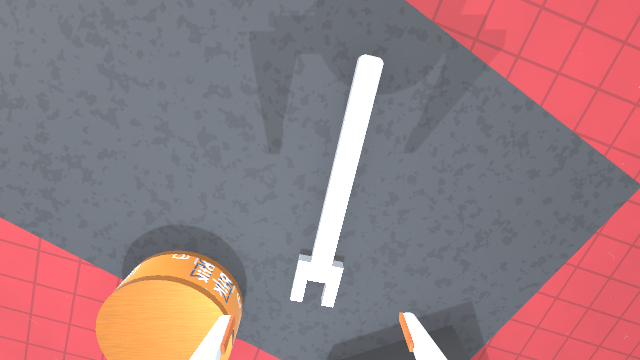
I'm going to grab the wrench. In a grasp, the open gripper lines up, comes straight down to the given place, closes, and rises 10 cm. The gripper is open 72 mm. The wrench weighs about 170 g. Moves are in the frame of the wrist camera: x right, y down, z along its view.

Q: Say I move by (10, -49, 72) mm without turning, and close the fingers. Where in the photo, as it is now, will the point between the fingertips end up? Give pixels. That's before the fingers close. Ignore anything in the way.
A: (333, 196)

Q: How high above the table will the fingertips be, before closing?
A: 4 mm

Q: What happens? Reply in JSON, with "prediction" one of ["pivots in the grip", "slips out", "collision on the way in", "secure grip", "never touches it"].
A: {"prediction": "secure grip"}

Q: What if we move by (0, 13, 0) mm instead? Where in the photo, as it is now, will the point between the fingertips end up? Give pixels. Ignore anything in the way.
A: (317, 346)

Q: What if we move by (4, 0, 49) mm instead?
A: (325, 283)

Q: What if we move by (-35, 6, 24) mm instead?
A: (248, 309)

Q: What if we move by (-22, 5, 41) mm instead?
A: (278, 297)
